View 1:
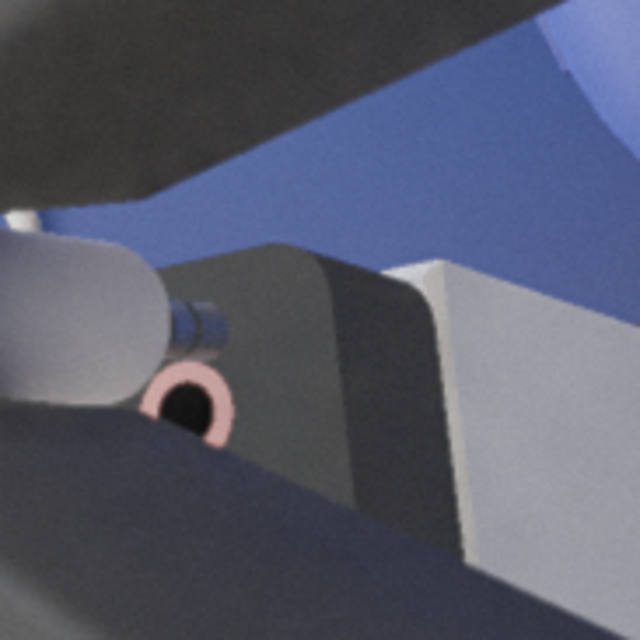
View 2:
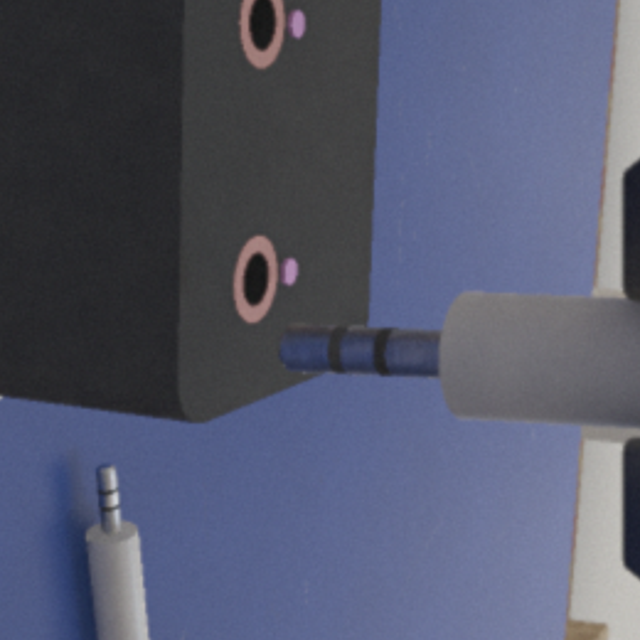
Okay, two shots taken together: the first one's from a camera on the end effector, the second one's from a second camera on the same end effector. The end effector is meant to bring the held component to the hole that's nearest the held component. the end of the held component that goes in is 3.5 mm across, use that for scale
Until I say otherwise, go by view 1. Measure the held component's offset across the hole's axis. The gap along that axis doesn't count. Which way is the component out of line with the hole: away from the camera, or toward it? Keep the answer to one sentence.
It is out of line toward the camera.
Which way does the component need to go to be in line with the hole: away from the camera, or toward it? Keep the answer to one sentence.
It needs to go away from the camera.
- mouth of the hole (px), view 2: [255, 279]
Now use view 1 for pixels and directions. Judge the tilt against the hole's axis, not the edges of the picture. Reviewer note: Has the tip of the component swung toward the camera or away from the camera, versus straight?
The tip has swung 4.0° away from the camera.
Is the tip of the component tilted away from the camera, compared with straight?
Yes
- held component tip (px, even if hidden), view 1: [206, 332]
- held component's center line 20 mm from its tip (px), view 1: [43, 319]
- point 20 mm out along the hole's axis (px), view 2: [507, 310]
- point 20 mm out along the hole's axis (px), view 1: [11, 383]
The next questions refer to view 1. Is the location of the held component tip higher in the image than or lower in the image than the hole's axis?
higher
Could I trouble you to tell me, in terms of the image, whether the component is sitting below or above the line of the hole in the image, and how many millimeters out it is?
Above, 5.2 mm
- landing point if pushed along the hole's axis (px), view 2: [222, 339]
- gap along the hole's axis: 5.0 mm
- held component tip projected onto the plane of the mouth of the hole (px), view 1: [245, 341]
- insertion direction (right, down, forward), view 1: [0.58, 0.12, 0.80]
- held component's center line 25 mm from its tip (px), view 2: [613, 362]
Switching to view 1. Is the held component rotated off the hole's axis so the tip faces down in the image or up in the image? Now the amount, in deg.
up, 3.9°
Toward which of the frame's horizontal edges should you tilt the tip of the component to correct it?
Toward the bottom edge
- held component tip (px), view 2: [286, 347]
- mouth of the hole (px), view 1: [186, 413]
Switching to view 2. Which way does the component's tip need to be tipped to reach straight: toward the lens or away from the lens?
Toward the lens, by 3.5°.
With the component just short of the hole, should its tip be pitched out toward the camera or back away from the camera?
Out toward the camera
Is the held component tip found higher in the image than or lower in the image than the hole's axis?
lower
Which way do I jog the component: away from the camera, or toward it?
away
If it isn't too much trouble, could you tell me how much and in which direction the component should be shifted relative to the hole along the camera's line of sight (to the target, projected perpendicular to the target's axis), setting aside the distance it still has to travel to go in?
3.8 mm away from the camera
